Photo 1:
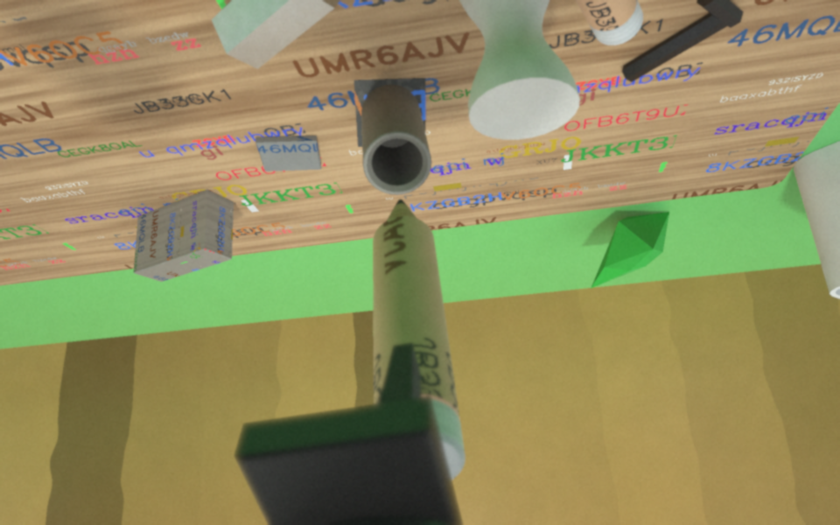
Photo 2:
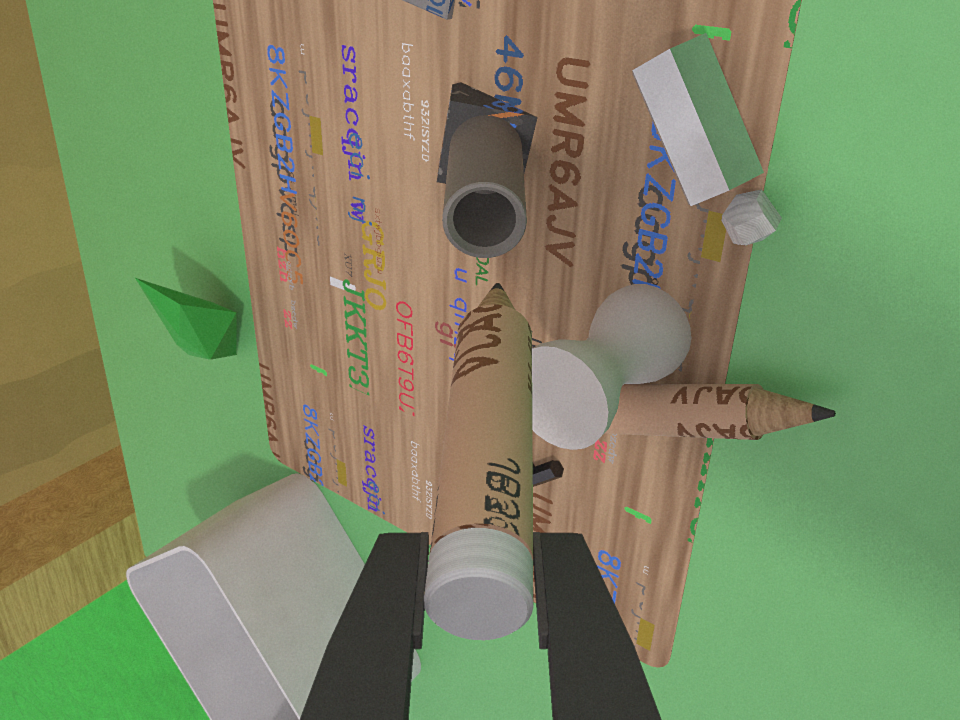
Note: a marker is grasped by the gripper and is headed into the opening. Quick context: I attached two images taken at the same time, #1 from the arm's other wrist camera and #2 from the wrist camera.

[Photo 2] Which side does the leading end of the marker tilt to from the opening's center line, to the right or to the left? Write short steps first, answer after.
Leading end at [497, 285]
50 mm back along its center line: [490, 399]
If it were straight, that would be at [498, 404]
The difference has a component of 7.9 px to the left
At about 4.5 px/mm, that's 7.9 / 4.5 = 1.8 mm
Its back end leans asin(1.8 / 50) = 2° that way, so its leading end points to the right
Final answer: Right

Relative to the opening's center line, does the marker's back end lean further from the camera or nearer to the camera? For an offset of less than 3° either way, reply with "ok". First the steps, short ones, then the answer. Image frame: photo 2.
If it were straight, the marker would be seen about 32° from end-on
It's seen about 30° from end-on
Its back end leans 32 - 30 = 2° nearer to the camera, so its leading end points further from the camera
Final answer: ok

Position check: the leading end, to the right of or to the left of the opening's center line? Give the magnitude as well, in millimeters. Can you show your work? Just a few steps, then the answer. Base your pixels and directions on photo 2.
Leading end at [497, 285], opening at [484, 221]
Gap along the axis ≈ 37.2 mm
Pushed straight in, it lands at [497, 221]
Its miss has a component of 12.6 px to the right
Scale that way ≈ 3.27 px/mm
Offset = 12.6 / 3.27 = 3.9 mm
Final answer: Right, 3.9 mm

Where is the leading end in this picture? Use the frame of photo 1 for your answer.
[400, 201]

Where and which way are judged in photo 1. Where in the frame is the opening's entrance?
[397, 164]

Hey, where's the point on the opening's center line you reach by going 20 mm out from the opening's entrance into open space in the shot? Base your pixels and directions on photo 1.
[400, 188]

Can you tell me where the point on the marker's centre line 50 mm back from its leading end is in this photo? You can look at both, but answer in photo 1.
[407, 294]

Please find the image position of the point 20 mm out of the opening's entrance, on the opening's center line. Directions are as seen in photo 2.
[483, 254]

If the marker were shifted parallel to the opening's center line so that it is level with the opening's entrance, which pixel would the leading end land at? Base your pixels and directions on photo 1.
[394, 155]

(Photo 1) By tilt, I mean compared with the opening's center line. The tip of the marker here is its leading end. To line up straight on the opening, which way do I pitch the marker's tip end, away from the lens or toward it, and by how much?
Away from the lens, 2°

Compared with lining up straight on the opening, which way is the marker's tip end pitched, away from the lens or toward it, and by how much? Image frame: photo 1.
Toward the lens, 2°
